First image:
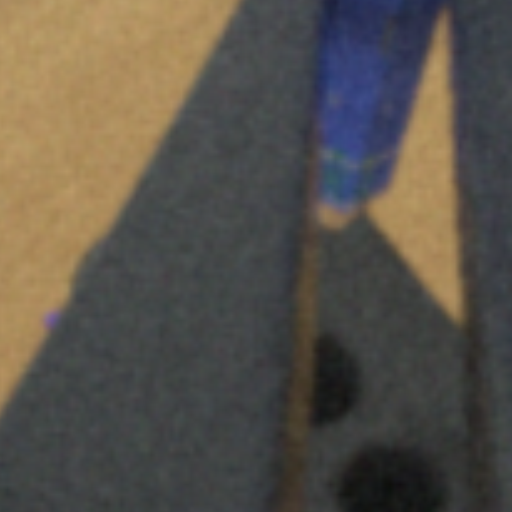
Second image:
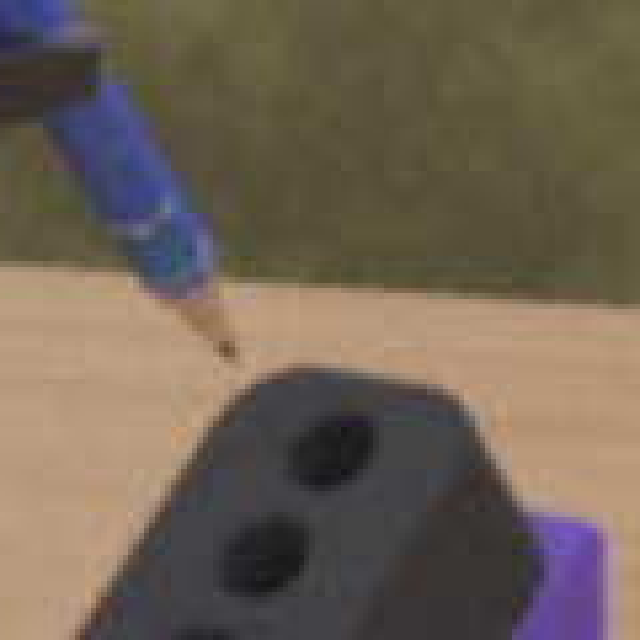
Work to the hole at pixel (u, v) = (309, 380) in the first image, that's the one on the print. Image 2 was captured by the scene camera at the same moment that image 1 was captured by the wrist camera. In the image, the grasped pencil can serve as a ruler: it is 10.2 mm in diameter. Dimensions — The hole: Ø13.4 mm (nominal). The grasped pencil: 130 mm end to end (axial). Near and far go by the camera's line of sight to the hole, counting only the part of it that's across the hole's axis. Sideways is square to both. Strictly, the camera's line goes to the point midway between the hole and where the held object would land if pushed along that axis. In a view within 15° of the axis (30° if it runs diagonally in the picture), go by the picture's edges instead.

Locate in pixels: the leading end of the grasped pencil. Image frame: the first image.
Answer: (330, 229)
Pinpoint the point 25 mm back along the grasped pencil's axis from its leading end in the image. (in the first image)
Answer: (350, 145)
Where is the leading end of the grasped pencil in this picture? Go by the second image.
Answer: (233, 360)
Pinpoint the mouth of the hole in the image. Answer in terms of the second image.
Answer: (261, 556)
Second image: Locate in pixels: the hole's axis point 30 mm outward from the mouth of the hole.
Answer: (165, 407)
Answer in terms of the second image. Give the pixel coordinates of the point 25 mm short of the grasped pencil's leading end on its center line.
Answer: (154, 231)
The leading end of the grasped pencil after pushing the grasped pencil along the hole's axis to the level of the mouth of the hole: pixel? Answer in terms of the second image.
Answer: (332, 520)
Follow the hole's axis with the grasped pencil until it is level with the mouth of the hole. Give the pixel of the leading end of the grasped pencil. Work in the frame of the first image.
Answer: (324, 309)
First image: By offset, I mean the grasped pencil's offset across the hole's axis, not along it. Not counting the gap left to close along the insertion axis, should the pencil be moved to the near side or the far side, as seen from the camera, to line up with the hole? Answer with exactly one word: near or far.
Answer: near
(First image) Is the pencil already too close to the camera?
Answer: No
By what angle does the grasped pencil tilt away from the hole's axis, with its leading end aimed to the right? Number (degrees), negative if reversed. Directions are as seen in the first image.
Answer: -3
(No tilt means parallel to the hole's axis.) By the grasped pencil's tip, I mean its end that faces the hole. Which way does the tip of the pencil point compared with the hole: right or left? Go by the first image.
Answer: Left
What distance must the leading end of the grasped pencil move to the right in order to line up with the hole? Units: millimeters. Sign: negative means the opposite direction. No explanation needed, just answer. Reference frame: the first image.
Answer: -1
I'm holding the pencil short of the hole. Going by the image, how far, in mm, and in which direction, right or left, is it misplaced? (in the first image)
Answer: 1 mm, right
